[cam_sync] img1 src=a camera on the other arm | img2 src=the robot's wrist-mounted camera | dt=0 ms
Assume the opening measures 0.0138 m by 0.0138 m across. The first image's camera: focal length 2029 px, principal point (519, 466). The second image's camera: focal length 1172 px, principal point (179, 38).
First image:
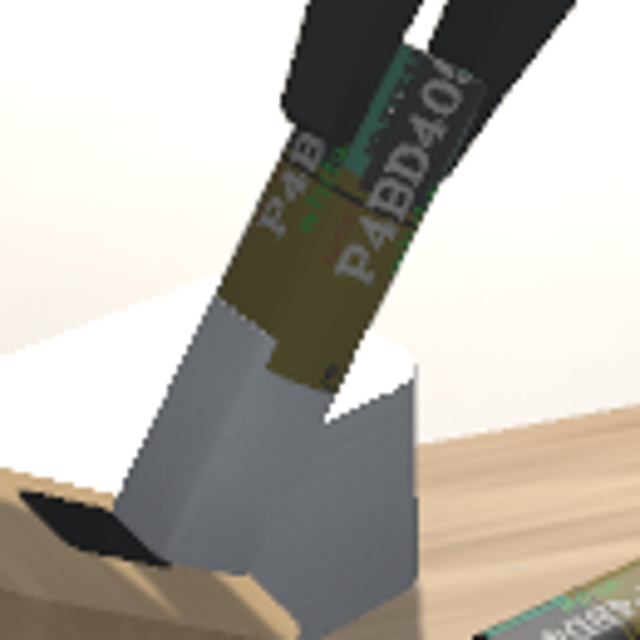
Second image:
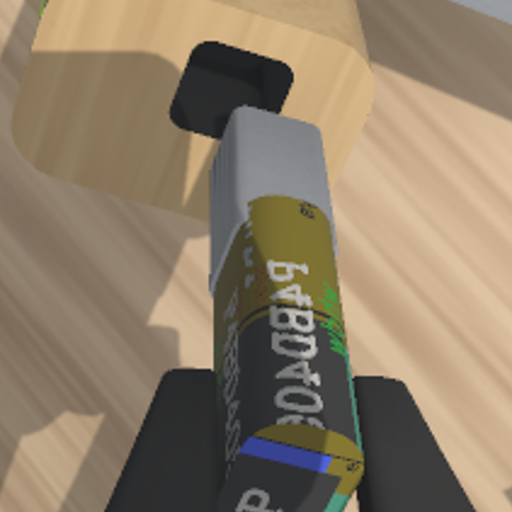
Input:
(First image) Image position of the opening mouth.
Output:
(94, 528)

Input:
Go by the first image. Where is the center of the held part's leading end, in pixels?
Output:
(179, 543)

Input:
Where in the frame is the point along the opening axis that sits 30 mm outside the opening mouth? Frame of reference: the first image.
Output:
(220, 263)

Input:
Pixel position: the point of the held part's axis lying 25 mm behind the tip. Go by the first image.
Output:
(285, 324)

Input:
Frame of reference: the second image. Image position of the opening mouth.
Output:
(230, 95)

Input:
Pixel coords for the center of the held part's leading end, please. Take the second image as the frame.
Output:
(265, 150)

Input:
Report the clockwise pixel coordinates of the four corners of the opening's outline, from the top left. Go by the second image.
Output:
(197, 35), (300, 67), (262, 153), (163, 123)

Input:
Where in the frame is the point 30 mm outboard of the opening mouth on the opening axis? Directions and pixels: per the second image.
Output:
(233, 238)

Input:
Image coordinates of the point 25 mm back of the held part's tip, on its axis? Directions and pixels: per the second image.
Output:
(273, 274)

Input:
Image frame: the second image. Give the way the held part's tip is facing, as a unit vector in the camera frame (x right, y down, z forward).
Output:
[0.03, -0.46, 0.89]

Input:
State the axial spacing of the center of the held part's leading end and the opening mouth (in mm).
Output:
2.3

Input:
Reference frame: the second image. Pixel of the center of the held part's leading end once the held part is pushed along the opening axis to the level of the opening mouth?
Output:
(264, 141)

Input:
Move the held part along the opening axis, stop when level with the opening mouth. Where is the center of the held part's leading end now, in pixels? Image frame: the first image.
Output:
(169, 563)

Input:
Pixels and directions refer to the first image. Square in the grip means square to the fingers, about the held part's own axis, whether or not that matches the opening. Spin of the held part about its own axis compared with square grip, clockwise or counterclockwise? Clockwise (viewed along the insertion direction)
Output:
Clockwise

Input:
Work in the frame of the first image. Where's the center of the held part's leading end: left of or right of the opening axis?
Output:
Right

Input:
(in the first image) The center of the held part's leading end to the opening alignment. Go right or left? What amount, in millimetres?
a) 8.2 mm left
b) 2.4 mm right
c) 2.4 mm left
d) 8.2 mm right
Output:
a

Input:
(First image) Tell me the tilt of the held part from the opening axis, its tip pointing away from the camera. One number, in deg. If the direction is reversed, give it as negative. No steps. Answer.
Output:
0
